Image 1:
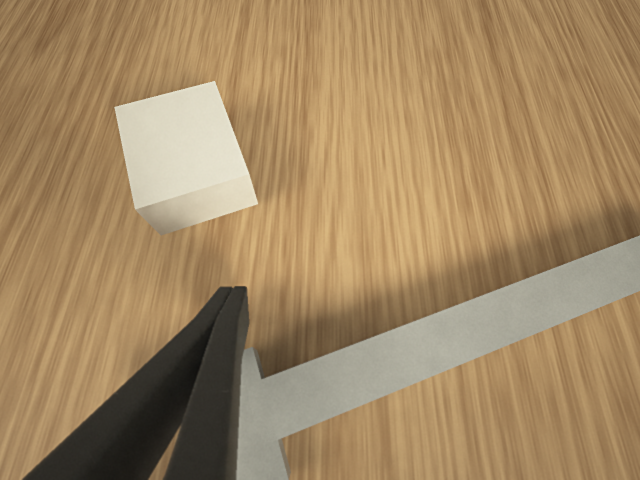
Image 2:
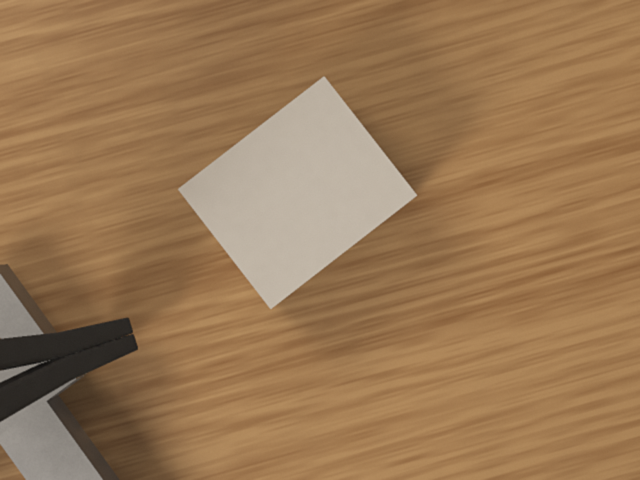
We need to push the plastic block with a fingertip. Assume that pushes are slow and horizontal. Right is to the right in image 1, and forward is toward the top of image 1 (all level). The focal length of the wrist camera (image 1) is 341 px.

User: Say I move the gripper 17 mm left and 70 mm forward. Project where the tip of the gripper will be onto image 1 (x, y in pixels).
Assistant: [215, 168]

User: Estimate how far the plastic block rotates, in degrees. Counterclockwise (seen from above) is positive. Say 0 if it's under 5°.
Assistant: 16
